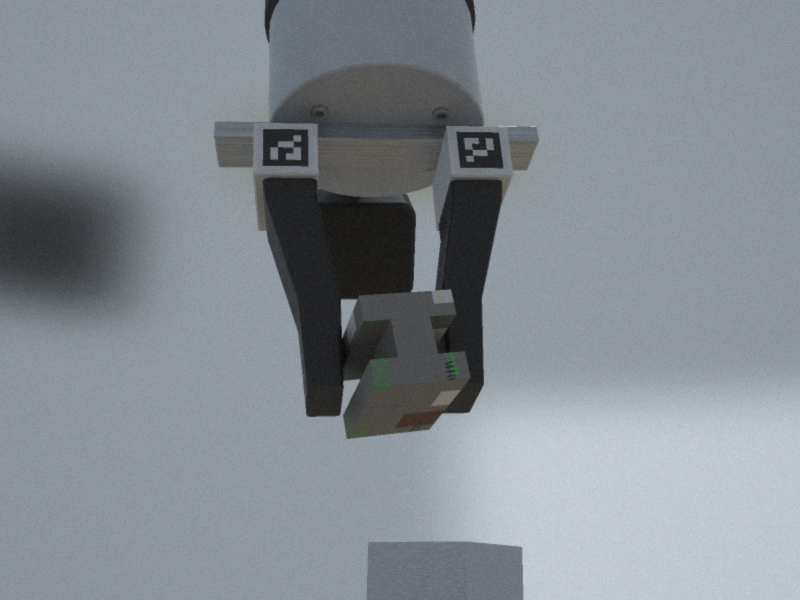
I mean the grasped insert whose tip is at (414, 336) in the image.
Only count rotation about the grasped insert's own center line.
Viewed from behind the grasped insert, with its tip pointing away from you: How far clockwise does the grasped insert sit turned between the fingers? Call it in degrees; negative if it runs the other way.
7

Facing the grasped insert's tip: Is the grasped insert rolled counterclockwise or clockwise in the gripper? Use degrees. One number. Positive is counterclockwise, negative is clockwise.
7

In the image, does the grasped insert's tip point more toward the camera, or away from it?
Toward

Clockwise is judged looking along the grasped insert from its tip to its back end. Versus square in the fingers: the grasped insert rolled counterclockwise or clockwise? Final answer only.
Counterclockwise
